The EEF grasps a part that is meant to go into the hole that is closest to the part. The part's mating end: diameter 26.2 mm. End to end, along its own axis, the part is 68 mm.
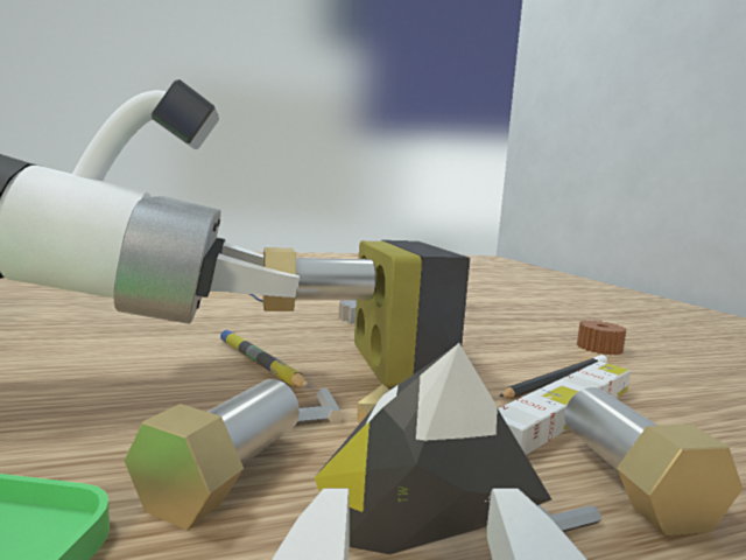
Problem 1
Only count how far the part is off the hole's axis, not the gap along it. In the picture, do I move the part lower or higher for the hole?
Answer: Move it lower in the picture.
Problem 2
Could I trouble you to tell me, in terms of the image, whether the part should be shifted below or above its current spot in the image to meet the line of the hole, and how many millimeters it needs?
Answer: Below, 3.9 mm
